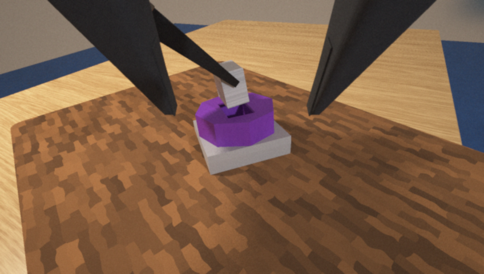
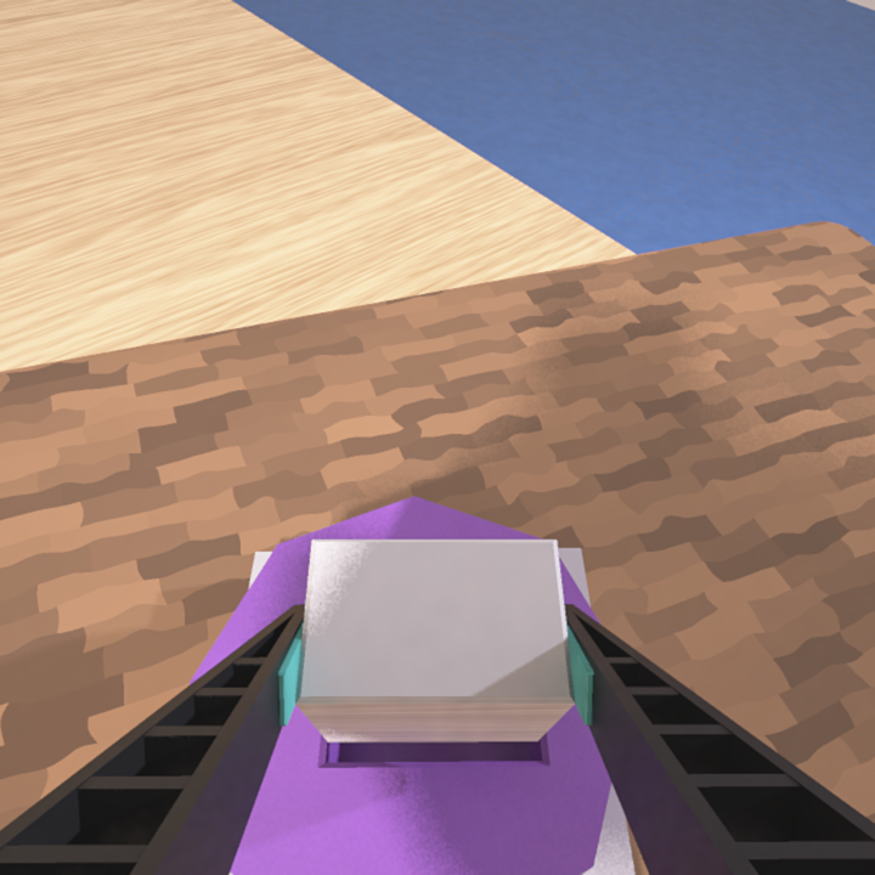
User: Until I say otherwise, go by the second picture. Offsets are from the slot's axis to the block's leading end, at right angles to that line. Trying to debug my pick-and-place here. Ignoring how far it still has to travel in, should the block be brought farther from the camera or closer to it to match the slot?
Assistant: Farther
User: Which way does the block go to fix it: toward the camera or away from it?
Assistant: Away from the camera, 1.3 mm.
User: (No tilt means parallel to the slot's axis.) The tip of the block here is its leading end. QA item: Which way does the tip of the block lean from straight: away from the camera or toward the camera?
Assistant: The tip leans 7° away from the camera.
